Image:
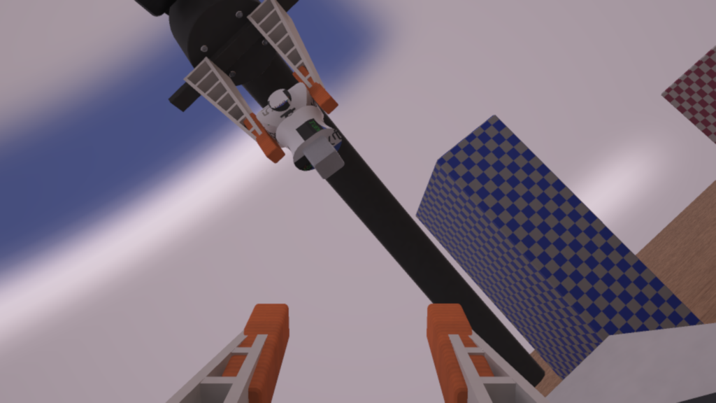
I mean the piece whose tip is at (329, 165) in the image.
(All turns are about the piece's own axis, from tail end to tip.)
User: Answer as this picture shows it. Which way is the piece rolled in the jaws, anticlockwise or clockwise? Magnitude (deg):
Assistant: clockwise, 9°
